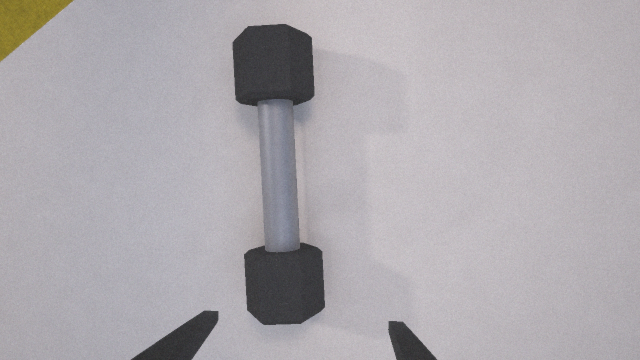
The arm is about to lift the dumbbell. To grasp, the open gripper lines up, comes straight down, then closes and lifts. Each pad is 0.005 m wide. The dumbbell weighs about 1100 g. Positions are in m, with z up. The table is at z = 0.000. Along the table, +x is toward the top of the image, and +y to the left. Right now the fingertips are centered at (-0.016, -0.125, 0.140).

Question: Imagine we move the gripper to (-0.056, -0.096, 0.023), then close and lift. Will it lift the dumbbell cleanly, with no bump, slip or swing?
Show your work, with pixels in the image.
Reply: Open fingertips: (225, 310) and (323, 316)
Their height above the table: 0.023 m
Way in: clear.
The fingers overlap it by 0.023 m from their tips.
They meet a corner or a slope.
That's too steep for friction to hold.
Answer: No

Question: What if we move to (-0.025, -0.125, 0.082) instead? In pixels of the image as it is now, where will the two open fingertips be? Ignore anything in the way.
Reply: (249, 293) and (374, 299)

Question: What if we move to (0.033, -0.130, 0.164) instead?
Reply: (213, 200) and (414, 210)

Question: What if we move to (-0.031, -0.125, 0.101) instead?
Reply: (240, 318) and (377, 326)
